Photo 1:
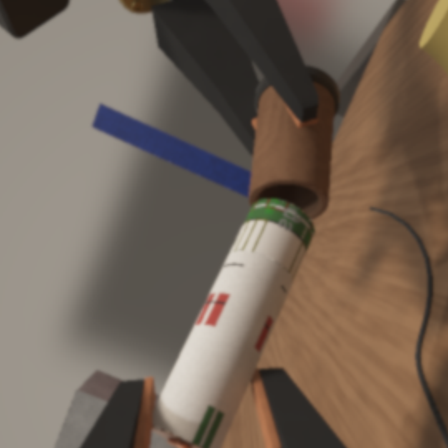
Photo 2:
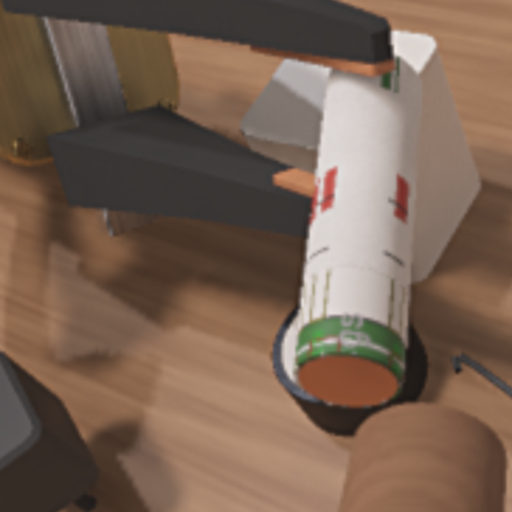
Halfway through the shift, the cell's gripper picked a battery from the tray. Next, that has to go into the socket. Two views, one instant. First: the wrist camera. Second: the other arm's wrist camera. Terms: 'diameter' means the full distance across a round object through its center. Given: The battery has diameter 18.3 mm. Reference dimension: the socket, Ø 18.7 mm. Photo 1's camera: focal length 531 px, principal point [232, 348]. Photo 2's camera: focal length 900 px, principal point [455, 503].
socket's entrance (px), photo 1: [288, 203]
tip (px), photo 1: [283, 220]
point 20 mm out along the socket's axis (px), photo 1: [283, 263]
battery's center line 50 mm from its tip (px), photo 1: [207, 385]
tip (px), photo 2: [348, 382]
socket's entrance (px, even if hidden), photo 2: [429, 457]
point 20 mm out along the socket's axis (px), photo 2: [441, 370]
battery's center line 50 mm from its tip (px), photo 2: [369, 147]
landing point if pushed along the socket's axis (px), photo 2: [333, 447]
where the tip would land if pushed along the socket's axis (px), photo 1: [287, 173]
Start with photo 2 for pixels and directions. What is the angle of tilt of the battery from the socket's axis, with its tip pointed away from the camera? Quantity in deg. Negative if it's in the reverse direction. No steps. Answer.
17
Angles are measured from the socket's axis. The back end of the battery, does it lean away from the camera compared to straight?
No
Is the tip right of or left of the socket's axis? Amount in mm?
left, 15.0 mm
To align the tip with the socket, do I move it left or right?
right
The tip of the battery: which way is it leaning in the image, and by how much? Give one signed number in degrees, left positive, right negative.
-5°
